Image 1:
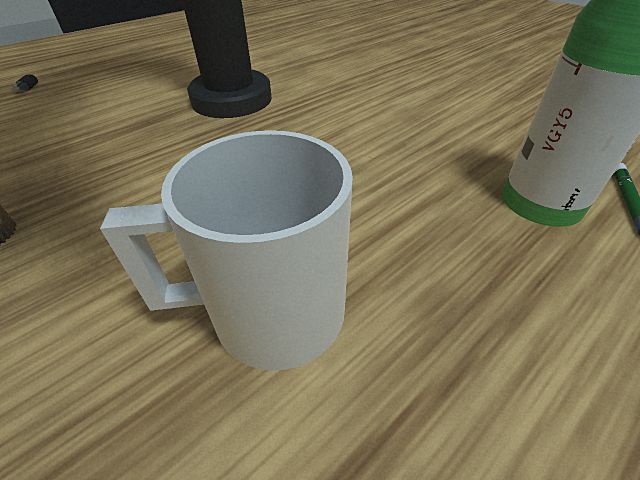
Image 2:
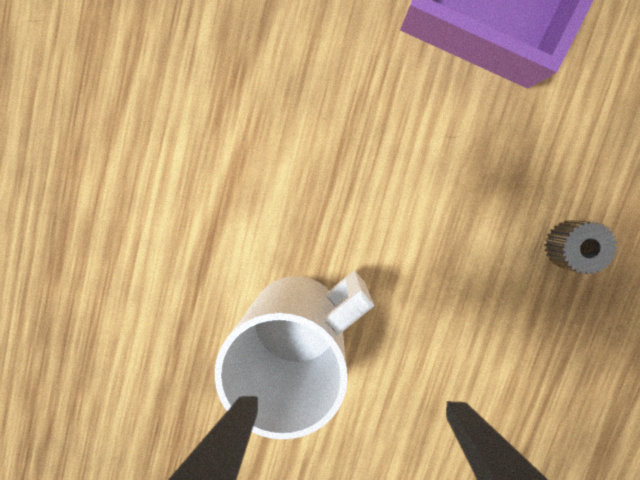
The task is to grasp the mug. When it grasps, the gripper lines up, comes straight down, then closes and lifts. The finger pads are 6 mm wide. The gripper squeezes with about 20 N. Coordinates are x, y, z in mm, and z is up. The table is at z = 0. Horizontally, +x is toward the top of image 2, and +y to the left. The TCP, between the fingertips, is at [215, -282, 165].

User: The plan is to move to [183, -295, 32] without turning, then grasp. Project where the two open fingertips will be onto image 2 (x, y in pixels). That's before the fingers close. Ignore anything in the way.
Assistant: [314, 337] and [400, 339]

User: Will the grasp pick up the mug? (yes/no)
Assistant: yes

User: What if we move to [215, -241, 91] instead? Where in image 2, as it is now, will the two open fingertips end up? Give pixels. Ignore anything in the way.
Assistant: [211, 322] and [324, 324]

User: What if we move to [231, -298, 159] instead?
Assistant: [308, 352] and [491, 357]

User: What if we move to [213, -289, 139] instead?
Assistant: [289, 370] and [442, 374]

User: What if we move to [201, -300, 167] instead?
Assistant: [313, 448] and [503, 454]

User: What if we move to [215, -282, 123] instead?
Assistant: [277, 349] and [415, 352]

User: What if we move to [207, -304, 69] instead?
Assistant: [326, 324] and [429, 326]

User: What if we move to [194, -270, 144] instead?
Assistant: [241, 422] and [396, 426]
